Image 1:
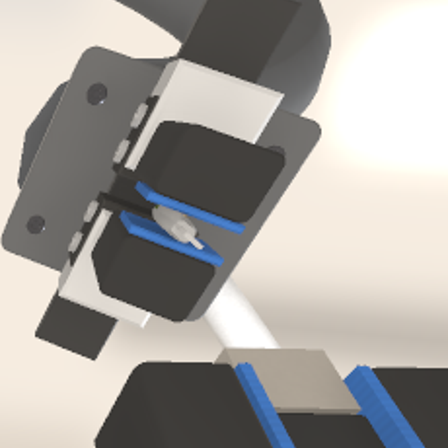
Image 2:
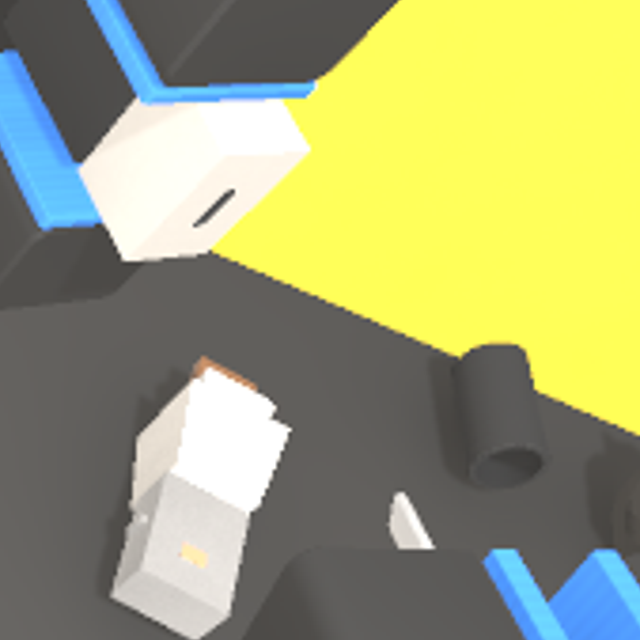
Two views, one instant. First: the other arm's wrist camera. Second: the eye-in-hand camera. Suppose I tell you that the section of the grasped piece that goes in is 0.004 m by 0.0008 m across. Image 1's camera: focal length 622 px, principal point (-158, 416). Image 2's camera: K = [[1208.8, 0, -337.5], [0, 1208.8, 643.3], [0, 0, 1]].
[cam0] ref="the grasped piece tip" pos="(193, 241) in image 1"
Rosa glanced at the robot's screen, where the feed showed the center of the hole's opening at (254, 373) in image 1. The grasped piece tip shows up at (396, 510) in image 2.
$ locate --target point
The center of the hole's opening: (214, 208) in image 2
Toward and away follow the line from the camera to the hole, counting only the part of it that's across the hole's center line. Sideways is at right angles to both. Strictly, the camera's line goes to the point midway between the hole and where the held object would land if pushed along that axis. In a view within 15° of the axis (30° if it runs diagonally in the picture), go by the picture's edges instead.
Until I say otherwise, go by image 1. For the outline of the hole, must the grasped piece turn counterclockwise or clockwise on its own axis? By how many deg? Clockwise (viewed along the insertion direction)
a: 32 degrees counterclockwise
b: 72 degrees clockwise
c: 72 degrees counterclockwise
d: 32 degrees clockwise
d

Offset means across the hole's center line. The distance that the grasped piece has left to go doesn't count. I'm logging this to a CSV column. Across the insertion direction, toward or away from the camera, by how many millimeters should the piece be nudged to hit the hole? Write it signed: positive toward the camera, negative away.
1

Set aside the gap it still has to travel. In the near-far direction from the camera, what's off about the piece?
It's too far from the camera.

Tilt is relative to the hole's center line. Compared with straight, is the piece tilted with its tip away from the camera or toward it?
It's tilted with its tip toward the camera.

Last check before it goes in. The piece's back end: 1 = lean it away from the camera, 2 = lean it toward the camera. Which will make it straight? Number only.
2
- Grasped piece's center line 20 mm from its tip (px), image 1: (173, 221)
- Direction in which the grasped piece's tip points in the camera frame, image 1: [-0.29, 0.43, -0.86]
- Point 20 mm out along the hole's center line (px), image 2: (324, 411)
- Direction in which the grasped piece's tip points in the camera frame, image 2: [0.02, -0.77, 0.63]
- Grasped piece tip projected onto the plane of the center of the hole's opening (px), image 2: (225, 197)
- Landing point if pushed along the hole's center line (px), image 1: (264, 373)

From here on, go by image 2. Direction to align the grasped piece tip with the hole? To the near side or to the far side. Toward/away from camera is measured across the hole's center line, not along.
Far side
